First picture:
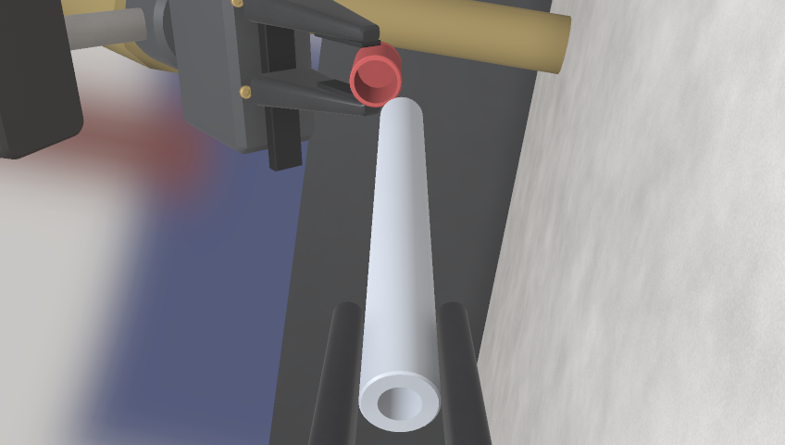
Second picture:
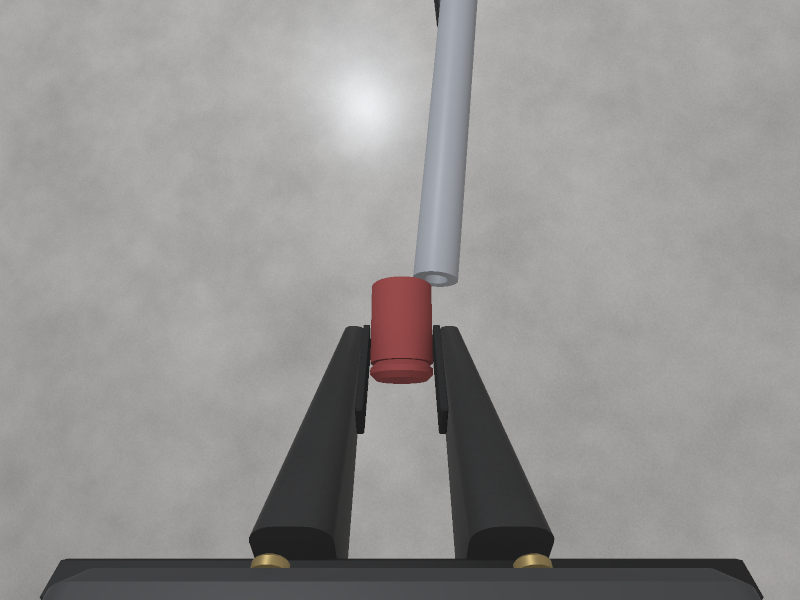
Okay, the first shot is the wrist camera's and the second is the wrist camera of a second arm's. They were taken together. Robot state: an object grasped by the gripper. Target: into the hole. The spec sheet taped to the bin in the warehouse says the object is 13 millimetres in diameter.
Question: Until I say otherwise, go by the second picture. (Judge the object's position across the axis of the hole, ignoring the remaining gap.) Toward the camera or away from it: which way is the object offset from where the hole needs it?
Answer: Away

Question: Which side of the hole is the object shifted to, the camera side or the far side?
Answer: The far side, 8.2 mm.

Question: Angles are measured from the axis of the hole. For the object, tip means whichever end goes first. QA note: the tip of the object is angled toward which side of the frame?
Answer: Left

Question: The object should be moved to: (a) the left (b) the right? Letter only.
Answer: a
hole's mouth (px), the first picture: [375, 82]
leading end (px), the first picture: [401, 117]
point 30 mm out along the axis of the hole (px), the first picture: [372, 108]
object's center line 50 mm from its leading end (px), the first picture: [401, 194]
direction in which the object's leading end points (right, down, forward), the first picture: [0.00, -0.50, 0.86]
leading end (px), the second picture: [435, 279]
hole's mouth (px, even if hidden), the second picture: [401, 286]
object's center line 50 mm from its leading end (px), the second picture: [447, 131]
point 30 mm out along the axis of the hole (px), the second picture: [401, 187]
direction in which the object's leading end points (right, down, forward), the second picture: [-0.10, 0.95, -0.30]
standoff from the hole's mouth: 4.7 mm
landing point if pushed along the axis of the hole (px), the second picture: [435, 294]
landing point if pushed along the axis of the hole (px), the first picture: [401, 113]
